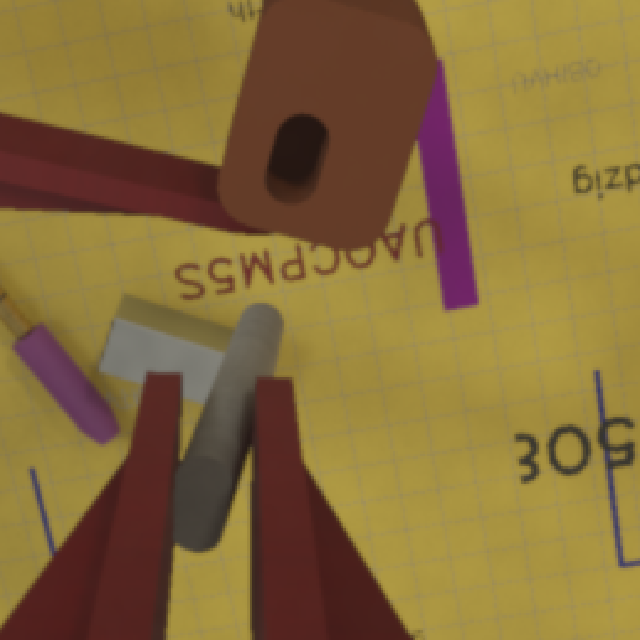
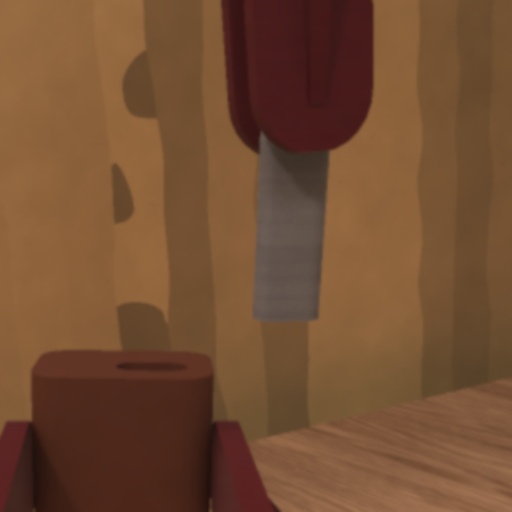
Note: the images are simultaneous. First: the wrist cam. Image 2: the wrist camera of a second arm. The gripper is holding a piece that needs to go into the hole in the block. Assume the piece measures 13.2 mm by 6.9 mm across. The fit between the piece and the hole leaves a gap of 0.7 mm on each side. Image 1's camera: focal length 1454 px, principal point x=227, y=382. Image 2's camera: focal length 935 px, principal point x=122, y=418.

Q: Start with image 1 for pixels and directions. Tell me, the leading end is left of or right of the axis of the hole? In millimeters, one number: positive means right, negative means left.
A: -3.6
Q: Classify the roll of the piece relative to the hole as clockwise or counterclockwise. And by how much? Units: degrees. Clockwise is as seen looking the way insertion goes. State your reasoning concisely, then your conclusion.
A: Across its leading end, its midline runs from x=236, y=337 to x=280, y=346
Matched to the hole, that would run from x=237, y=335 to x=279, y=348
So it's rolled about 6° counterclockwise
=> Counterclockwise, 6°
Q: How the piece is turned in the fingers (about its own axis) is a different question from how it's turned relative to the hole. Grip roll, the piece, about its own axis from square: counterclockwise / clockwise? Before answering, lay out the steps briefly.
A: Across its leading end, its midline runs from x=236, y=337 to x=280, y=346
Square in the fingers, that would run from x=236, y=340 to x=280, y=344
So it's rolled about 6° clockwise
=> Clockwise
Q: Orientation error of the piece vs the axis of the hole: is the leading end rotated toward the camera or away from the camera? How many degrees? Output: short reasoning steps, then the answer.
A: If it were straight, the piece would be seen about 23° from end-on
It's seen about 22° from end-on
Its tail end leans 23 - 22 = 1° toward the camera, so its leading end points away from the camera
=> Away, 1°
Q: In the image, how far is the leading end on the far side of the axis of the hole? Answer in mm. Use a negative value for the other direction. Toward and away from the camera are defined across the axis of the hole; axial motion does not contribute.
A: +26.5
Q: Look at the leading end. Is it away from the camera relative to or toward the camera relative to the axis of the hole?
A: Away
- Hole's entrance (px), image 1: x=296, y=159
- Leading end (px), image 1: x=258, y=342
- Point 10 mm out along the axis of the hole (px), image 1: x=295, y=178
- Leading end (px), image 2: x=285, y=317
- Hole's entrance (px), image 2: x=151, y=366
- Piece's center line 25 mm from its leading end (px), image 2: x=292, y=190
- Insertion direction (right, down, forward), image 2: [0.00, 0.96, 0.26]
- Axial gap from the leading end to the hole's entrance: 10.2 mm
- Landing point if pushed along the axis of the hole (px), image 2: x=282, y=366
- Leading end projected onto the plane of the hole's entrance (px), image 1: x=260, y=317
